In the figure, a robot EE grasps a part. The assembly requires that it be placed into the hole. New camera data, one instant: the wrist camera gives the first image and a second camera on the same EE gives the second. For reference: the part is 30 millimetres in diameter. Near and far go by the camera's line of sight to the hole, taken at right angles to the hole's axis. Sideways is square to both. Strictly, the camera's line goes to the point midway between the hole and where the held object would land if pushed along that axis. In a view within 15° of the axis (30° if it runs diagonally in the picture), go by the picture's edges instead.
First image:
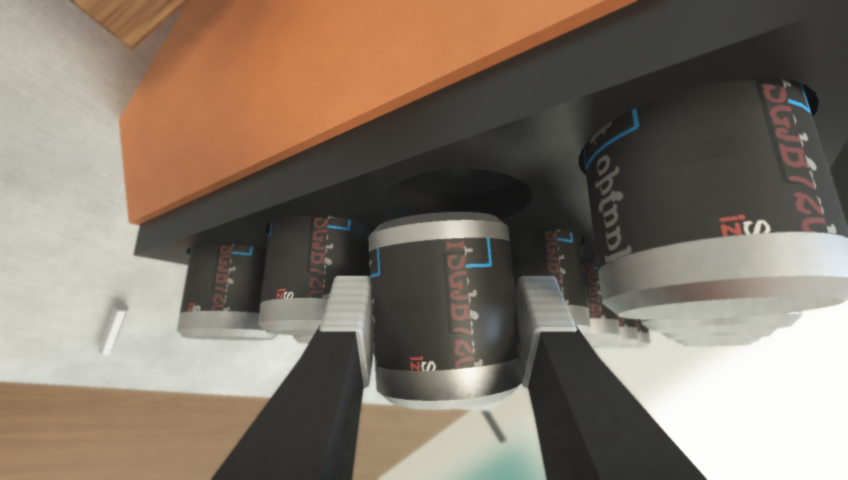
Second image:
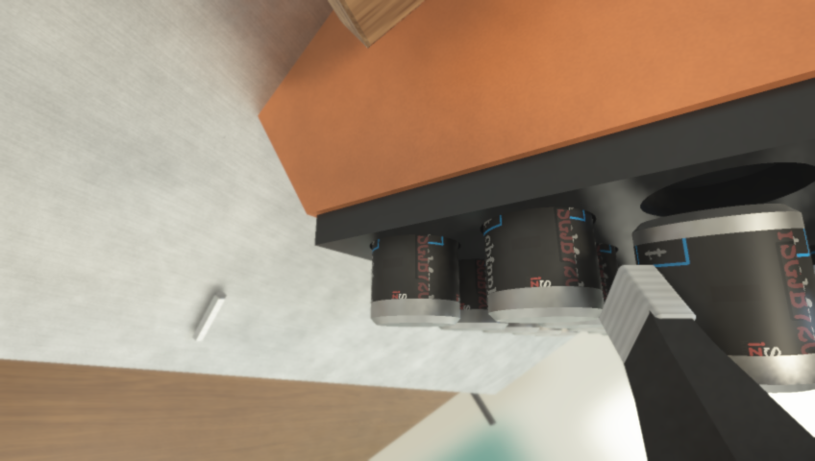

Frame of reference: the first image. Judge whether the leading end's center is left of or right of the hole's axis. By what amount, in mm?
left, 4.5 mm
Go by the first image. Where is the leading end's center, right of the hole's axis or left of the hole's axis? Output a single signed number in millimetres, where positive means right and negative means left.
-4.5
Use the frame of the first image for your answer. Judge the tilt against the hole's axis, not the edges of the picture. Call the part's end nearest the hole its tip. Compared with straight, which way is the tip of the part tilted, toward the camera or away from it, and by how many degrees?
Toward the camera, 8.8°
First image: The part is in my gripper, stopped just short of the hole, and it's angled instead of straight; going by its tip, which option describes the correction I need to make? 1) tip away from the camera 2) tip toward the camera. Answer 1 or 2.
1
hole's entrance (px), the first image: (457, 202)
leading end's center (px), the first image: (437, 225)
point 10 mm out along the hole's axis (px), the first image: (458, 245)
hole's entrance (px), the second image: (720, 194)
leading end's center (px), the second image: (705, 216)
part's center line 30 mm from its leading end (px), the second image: (730, 352)
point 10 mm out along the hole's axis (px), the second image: (730, 235)
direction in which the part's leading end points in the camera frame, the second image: [-0.07, -0.99, 0.14]
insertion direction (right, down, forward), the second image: [0.00, -0.96, 0.28]
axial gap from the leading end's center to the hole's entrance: 5.4 mm
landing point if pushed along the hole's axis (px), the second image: (700, 194)
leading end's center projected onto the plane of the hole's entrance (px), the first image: (437, 202)
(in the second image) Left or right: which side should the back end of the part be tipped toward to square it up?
Right
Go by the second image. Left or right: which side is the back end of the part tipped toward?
Left
